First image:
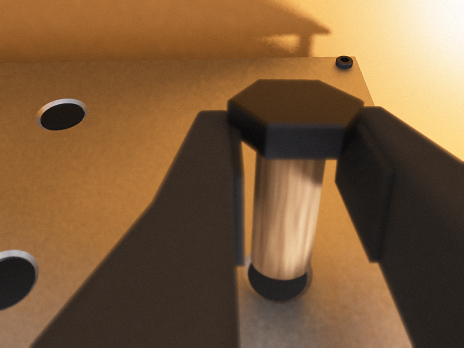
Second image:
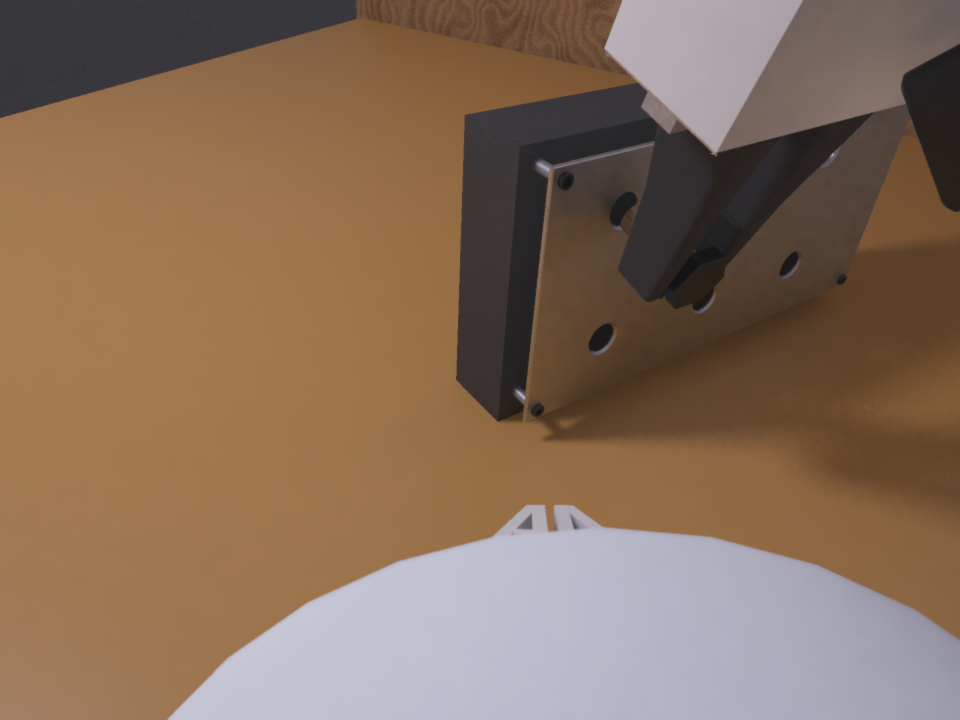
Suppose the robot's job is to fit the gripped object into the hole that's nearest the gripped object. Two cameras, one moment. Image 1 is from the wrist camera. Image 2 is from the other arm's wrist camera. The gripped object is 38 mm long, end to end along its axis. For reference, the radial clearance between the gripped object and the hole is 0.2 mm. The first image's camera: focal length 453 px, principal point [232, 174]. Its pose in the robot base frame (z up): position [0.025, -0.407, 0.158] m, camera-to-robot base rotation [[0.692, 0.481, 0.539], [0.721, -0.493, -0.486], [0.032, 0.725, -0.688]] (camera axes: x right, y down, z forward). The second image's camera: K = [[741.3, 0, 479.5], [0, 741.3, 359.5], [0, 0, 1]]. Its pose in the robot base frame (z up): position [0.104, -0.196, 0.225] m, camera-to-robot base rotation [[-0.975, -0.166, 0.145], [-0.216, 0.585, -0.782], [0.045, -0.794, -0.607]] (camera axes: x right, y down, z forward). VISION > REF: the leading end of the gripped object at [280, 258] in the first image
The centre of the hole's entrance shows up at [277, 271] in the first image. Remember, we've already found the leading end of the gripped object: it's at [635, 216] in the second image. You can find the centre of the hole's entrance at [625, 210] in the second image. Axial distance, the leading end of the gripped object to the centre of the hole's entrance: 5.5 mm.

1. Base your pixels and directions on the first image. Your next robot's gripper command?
Swing the gripped object's rear end 15 degrees to the near side, pivoting on its leading end. Then slide it straight in.
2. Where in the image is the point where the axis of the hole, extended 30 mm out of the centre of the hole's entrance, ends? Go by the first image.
[289, 185]
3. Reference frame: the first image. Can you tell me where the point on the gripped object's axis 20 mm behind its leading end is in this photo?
[287, 183]
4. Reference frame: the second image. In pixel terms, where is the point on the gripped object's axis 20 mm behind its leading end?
[668, 251]
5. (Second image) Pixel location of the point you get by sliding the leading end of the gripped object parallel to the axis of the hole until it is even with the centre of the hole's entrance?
[625, 210]
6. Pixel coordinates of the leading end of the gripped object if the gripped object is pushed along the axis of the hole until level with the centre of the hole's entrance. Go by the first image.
[278, 271]
